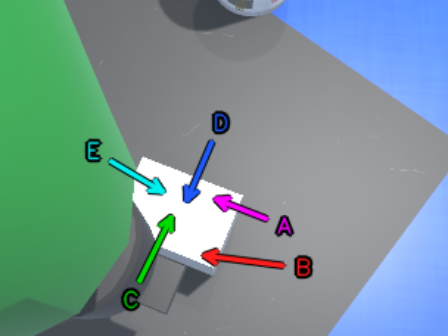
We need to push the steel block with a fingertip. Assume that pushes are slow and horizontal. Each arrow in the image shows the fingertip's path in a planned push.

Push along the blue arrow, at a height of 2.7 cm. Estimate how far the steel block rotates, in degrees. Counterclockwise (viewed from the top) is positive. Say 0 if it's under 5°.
0

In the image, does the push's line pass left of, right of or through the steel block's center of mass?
Through it

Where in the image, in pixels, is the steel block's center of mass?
[179, 220]

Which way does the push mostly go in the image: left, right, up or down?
down

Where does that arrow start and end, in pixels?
From [211, 142] to [186, 200]
